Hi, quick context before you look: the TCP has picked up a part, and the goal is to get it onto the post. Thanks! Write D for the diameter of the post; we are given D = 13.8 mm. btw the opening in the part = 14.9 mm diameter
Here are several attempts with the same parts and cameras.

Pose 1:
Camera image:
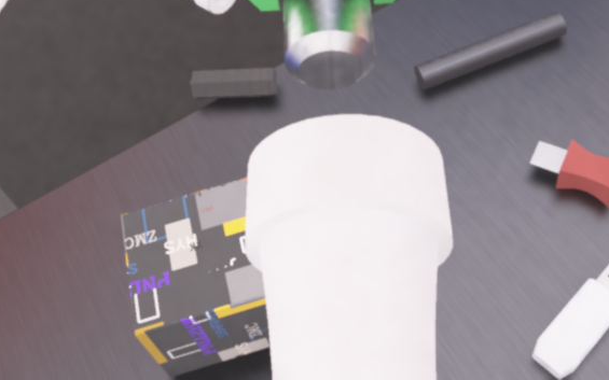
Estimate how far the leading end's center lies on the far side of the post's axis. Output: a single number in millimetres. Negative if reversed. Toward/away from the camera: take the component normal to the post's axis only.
-2.0

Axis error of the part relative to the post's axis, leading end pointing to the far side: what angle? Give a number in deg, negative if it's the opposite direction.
0

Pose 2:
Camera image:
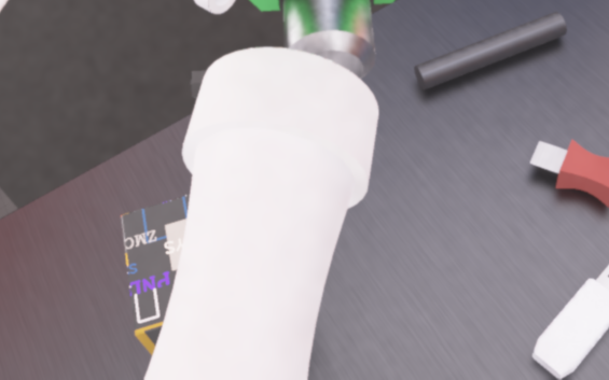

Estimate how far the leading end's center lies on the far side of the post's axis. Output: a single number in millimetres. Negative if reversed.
-0.2

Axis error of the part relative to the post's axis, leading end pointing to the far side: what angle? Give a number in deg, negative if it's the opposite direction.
-2

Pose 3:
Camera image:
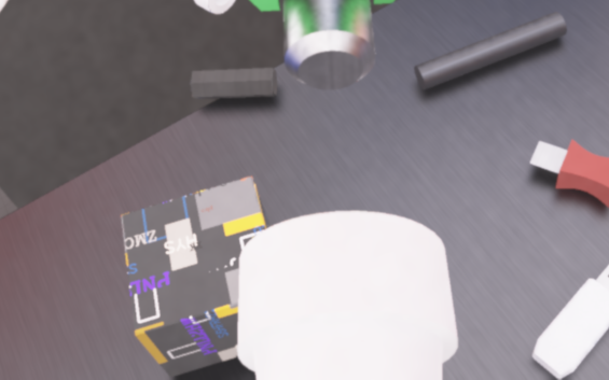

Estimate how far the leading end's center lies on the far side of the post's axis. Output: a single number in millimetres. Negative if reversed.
0.0

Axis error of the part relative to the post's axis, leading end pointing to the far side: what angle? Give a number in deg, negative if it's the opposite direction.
0

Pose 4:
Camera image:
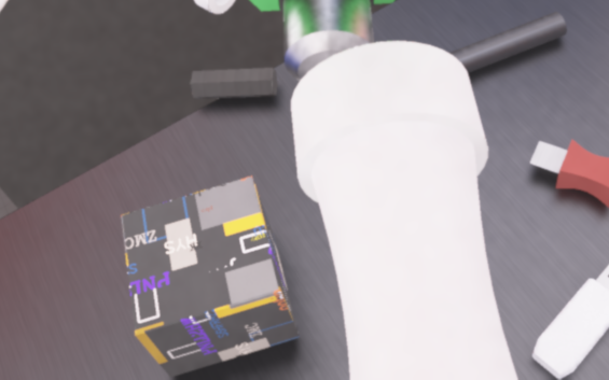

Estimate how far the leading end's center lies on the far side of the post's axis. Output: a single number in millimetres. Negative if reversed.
-0.1

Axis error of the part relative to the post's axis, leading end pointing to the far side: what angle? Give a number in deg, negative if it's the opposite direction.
0

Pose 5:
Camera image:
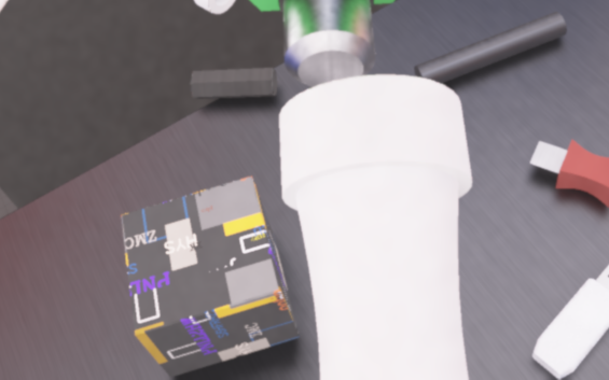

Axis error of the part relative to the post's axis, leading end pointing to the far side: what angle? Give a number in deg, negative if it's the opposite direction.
-12

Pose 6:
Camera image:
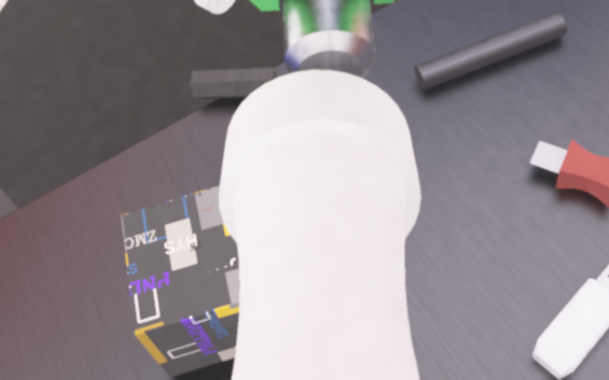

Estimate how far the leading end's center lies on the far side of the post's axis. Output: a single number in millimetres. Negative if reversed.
0.8

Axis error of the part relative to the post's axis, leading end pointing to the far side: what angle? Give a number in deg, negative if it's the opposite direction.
21

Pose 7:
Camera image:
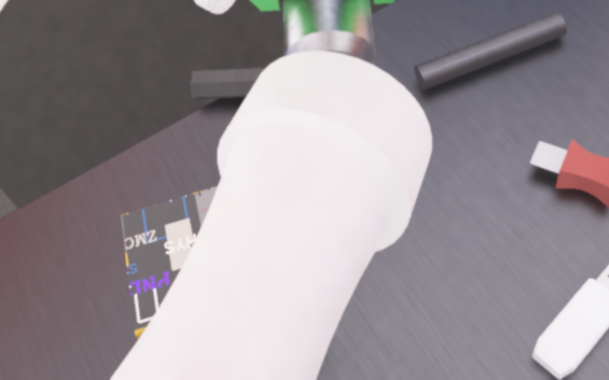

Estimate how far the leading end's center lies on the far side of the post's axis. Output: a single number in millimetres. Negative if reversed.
-3.4

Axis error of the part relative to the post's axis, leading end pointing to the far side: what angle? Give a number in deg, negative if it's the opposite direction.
14

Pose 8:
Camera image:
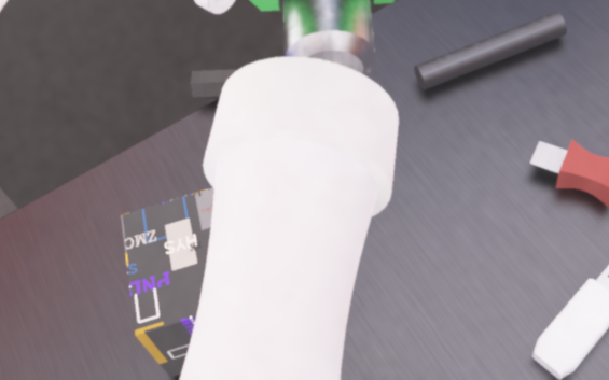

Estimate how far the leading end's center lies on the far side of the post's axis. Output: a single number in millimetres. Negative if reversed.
0.3

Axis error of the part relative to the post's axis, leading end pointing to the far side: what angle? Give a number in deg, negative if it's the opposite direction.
0
